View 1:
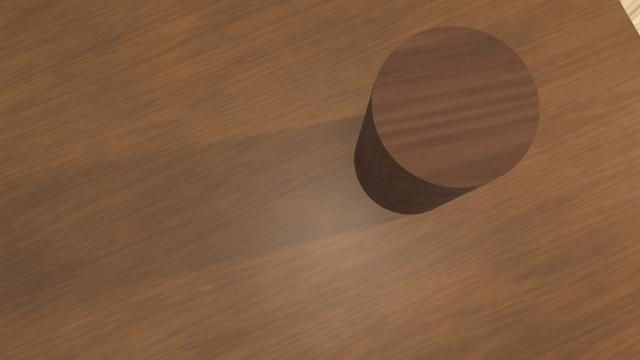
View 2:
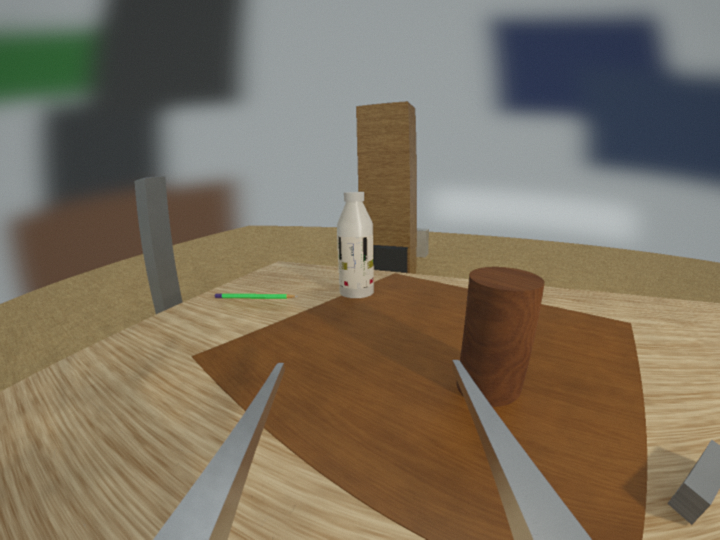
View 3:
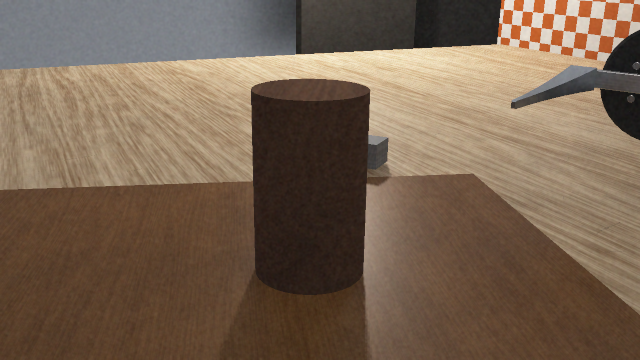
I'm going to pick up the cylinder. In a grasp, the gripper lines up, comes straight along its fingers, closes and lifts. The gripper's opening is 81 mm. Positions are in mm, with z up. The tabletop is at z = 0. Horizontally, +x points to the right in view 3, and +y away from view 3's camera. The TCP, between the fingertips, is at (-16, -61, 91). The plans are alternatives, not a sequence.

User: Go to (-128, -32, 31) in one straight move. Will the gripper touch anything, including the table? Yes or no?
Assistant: Yes

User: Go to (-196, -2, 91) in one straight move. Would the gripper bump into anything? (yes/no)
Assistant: yes

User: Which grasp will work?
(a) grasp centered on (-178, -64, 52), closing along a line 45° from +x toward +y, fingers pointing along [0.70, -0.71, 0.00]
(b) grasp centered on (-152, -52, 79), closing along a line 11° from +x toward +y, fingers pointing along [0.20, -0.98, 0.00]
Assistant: (b)

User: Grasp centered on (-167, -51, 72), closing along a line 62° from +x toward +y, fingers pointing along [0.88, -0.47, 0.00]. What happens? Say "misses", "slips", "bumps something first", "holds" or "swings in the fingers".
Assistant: holds

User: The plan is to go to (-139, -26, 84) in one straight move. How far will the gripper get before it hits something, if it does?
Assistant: All the way

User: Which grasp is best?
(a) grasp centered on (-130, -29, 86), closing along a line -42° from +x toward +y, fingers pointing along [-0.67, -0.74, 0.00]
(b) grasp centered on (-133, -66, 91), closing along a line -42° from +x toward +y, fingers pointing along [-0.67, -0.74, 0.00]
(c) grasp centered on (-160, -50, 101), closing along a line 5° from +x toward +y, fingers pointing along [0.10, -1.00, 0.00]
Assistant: (c)
